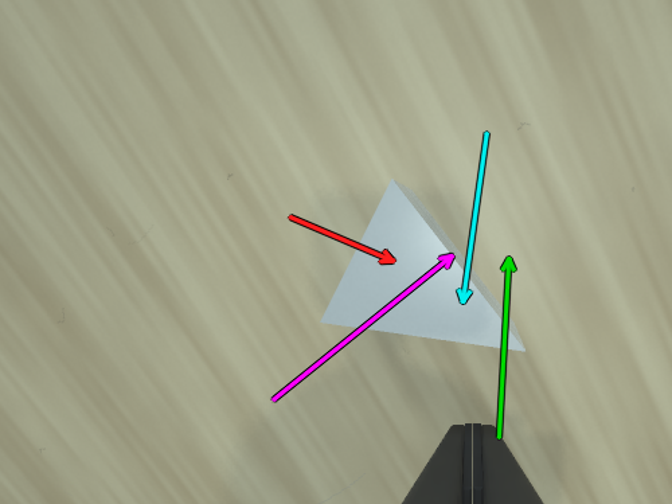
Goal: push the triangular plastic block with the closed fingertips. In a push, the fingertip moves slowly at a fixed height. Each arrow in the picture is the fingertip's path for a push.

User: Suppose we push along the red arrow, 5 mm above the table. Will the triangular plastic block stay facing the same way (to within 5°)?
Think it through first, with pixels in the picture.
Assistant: The push goes from (290, 217) to (392, 260).
In the picture, it goes mostly right.
The center of mass is at (421, 279). Projected to the push's height, it's at (425, 274).
The push's line passes through the center of mass.
Pushing right, through the center of mass, slides it with almost no turn.
Answer: Yes
